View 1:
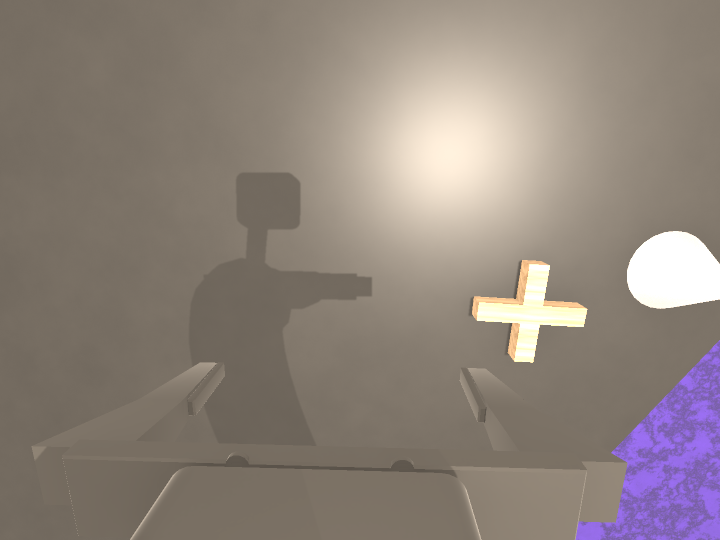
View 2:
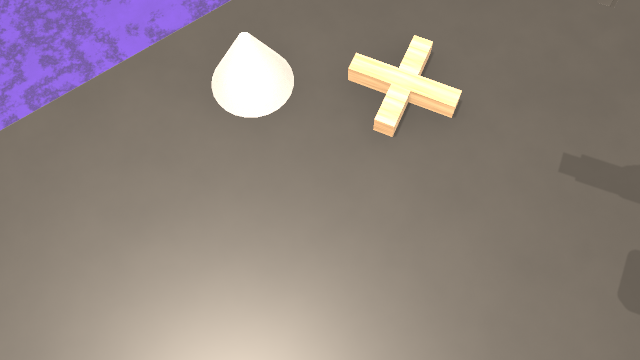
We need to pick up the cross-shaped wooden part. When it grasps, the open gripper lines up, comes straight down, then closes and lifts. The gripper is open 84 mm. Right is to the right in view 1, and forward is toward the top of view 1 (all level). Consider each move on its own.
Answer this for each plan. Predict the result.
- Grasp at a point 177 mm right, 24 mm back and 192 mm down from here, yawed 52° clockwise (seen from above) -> A finger catches its edge, and pushes it aside.
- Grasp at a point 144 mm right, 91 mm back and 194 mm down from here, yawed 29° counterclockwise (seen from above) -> It slips out as the fingers close.
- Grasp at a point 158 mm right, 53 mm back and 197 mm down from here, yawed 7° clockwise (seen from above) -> A finger hits the cross-shaped wooden part on the way in.
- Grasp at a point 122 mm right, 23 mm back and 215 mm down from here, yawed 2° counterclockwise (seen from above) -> A finger hits the table on the way in.
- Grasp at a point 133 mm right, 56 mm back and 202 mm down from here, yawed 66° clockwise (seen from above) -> It's held firmly, and lifts cleanly.
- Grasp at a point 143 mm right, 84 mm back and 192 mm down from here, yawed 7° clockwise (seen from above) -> It's held firmly, and lifts cleanly.
